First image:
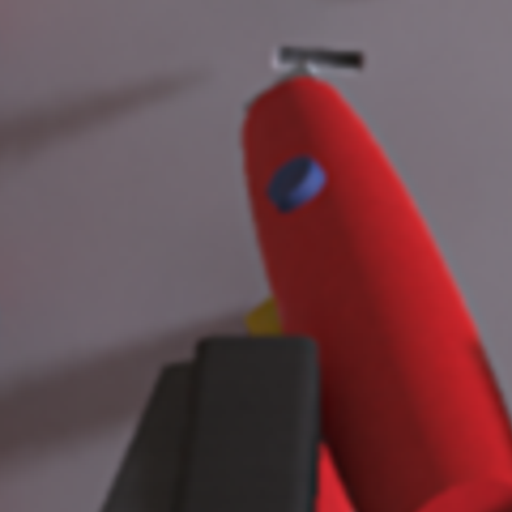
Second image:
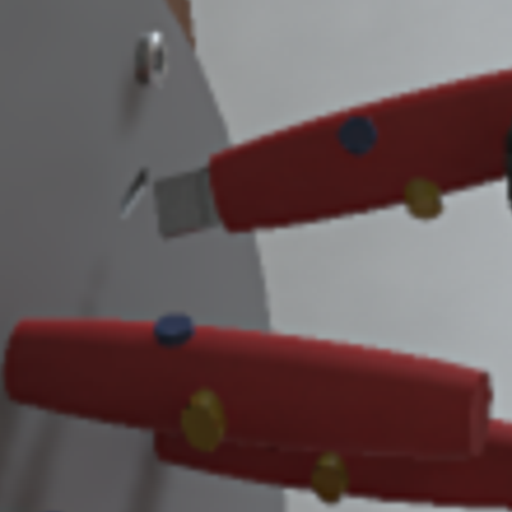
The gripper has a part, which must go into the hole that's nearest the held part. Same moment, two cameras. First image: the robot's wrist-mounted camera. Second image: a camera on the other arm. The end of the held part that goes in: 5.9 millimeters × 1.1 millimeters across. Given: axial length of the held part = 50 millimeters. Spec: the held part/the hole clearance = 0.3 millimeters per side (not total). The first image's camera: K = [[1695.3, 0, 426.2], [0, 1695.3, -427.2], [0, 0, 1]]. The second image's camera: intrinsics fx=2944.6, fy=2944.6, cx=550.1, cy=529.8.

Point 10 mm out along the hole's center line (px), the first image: (312, 149)

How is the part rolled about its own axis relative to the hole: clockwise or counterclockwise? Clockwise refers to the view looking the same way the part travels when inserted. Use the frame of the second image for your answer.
Counterclockwise

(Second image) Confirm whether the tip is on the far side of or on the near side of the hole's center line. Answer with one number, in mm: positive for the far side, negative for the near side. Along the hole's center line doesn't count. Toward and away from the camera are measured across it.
-2.6

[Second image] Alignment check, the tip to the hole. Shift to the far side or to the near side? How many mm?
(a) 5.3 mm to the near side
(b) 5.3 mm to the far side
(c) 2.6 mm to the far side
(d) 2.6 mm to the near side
c
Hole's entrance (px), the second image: (134, 193)

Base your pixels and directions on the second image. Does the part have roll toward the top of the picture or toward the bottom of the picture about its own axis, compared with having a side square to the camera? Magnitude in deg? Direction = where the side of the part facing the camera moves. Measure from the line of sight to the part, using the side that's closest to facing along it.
Hard to tell from this view: somewhere between 35 degrees up and 1 degree down. A closer look or another angle would help.
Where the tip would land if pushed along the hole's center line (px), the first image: (281, 55)
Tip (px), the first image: (277, 86)

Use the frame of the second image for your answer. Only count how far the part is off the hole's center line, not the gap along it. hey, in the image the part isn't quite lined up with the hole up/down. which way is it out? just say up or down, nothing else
down

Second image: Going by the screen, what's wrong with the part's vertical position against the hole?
It's low
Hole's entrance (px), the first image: (319, 60)
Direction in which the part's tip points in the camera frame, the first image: [-0.27, -0.16, 0.95]
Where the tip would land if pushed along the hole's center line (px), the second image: (123, 206)

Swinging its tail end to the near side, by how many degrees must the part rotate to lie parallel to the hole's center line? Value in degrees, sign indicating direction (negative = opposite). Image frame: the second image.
+5
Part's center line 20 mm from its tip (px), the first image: (334, 224)

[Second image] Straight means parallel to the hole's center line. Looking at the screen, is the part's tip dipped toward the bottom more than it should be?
Yes

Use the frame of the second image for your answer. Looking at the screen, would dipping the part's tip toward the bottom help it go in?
No
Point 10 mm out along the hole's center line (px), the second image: (230, 202)
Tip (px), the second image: (157, 210)
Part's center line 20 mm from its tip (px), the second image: (353, 161)
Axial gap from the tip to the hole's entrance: 3.6 mm
